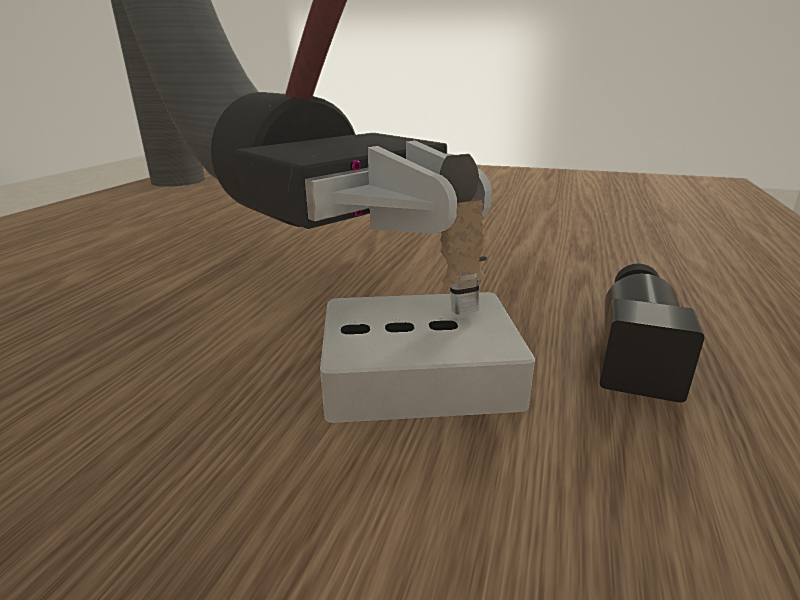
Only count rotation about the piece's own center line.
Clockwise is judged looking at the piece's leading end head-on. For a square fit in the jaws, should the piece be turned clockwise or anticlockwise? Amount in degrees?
26° clockwise

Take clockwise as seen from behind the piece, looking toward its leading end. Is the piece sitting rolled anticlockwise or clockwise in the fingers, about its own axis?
Clockwise

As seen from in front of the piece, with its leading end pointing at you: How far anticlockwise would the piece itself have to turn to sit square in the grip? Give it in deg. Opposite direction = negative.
-26

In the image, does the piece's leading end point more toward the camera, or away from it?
Away
